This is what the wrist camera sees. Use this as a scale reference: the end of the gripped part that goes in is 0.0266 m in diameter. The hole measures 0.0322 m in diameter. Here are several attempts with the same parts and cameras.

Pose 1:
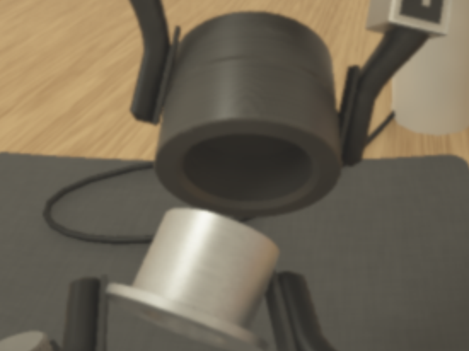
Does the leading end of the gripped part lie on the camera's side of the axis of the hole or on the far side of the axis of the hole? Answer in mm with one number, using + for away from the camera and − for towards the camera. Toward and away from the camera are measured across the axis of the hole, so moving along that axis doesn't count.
-3.8

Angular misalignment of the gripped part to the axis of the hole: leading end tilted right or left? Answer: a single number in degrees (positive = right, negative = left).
15

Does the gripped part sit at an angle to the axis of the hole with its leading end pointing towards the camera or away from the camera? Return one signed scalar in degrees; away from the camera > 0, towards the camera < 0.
-8

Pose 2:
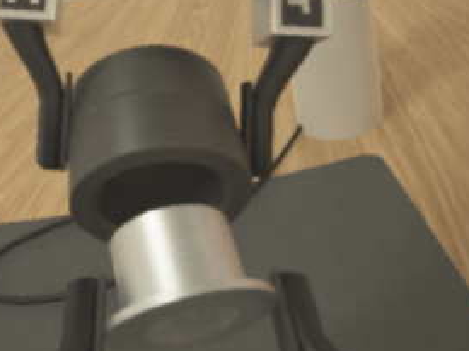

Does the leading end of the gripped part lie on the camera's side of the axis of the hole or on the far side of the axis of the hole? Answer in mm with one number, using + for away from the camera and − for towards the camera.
-6.3

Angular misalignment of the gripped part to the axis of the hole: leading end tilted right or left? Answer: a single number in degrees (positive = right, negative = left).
-6

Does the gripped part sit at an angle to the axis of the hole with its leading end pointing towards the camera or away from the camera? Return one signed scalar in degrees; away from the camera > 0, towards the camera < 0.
-2

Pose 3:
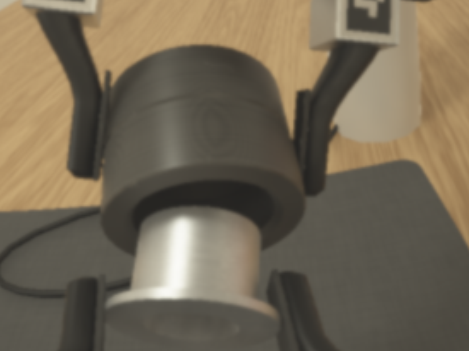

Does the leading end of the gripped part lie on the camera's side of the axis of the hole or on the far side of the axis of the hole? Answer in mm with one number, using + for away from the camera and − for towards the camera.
1.8

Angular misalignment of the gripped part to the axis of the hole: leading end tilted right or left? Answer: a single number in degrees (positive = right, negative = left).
9

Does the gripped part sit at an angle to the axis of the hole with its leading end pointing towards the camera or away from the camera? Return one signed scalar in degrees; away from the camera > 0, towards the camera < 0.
-1
